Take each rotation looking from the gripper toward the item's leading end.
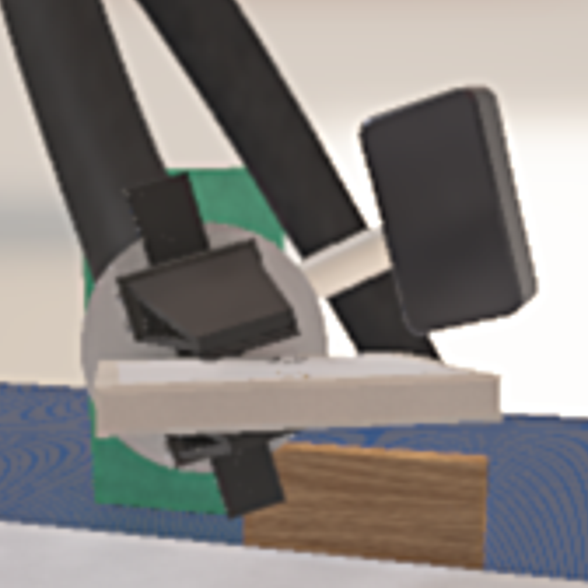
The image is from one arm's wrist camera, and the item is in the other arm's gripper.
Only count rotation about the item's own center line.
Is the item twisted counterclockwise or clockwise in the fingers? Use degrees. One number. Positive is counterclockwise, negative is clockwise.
15
